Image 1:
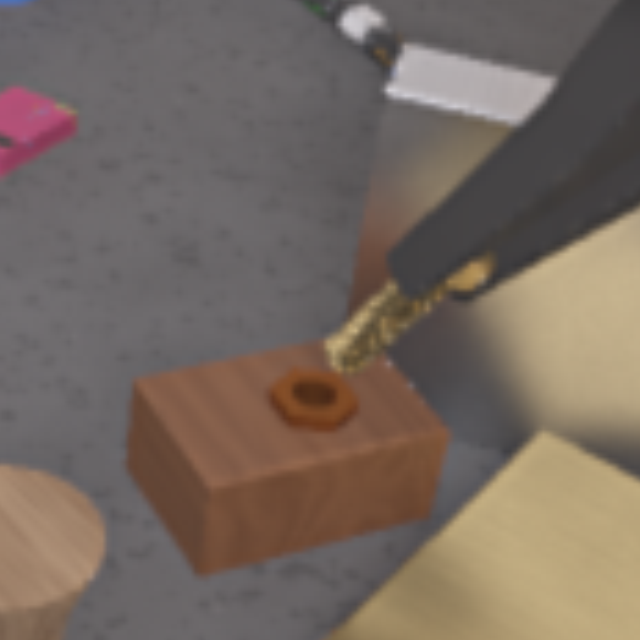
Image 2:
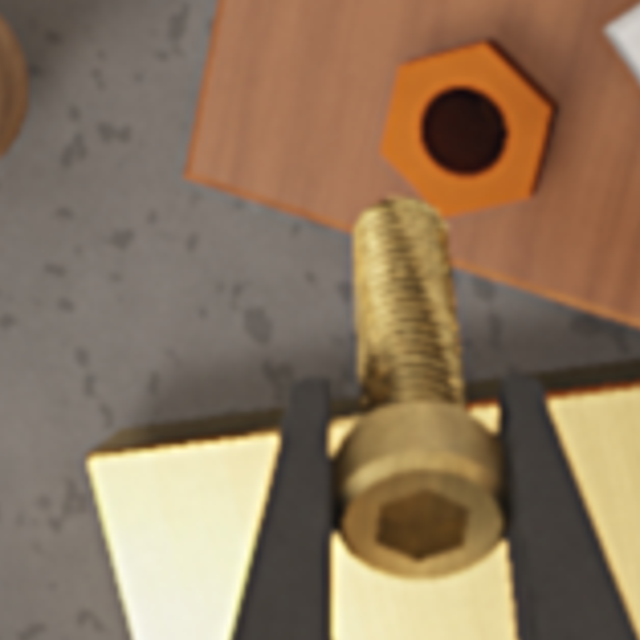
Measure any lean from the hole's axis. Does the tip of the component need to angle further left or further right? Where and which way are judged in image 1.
Further right
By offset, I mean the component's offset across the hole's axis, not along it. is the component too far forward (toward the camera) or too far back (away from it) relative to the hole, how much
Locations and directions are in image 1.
too far forward, 5 mm
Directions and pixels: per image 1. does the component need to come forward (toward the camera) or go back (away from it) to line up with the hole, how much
back, 5 mm
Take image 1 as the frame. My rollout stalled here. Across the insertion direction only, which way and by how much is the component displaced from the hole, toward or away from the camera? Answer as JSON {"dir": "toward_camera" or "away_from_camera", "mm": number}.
{"dir": "toward_camera", "mm": 5}
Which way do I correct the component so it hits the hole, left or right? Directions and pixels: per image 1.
left
